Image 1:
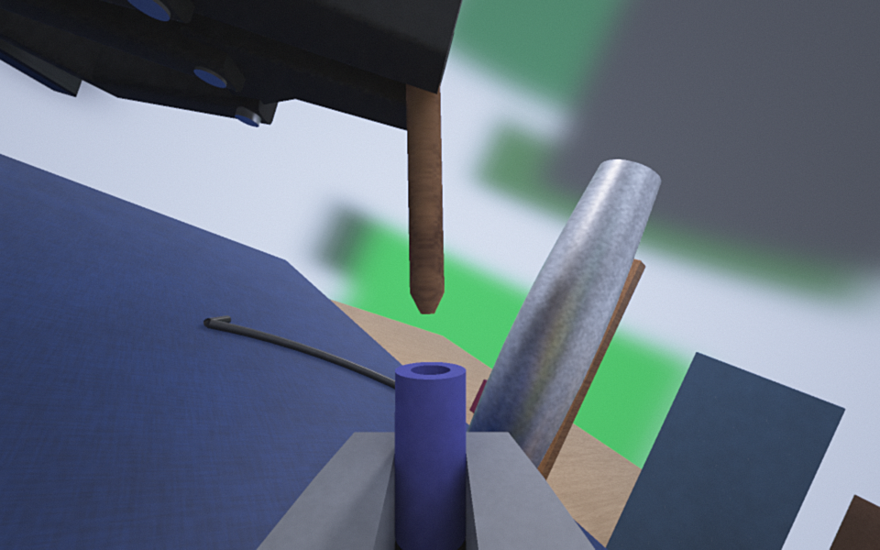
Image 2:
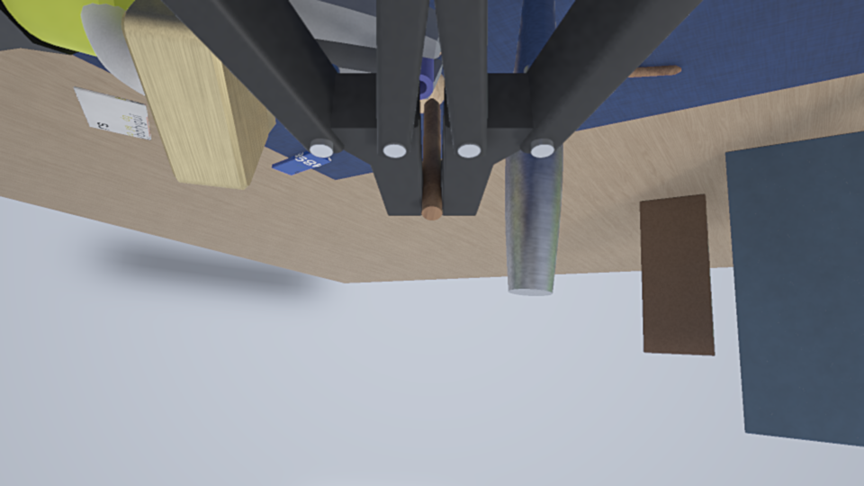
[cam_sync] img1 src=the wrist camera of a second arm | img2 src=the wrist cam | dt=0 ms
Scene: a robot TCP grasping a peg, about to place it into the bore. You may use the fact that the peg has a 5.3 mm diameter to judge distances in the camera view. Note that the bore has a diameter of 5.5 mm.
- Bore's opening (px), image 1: (430, 369)
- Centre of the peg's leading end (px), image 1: (427, 313)
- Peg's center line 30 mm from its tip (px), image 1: (423, 115)
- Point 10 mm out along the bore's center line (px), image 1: (430, 296)
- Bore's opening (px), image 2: (418, 87)
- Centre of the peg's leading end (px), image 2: (432, 100)
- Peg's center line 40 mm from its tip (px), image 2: (432, 186)
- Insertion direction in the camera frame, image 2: [0.01, -0.78, 0.63]
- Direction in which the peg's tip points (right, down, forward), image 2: [0.00, -0.77, 0.64]
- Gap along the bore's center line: 7 mm
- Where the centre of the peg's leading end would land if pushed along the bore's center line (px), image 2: (432, 87)
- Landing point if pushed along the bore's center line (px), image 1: (427, 362)
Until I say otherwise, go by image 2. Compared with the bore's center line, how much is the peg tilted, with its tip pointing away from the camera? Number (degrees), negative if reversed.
1.1
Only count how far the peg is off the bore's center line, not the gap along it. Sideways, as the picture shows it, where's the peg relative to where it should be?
Too far right
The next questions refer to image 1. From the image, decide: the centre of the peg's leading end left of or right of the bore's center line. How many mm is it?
0 mm
